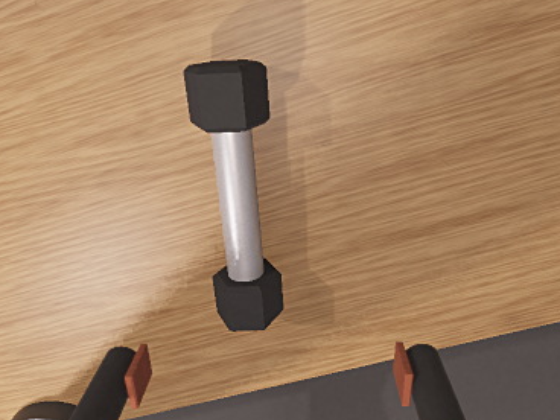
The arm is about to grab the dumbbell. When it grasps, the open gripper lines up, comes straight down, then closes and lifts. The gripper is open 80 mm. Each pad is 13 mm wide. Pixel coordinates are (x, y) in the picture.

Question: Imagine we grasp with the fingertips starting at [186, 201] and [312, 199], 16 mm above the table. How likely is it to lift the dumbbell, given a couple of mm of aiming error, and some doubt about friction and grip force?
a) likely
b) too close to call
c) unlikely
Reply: a
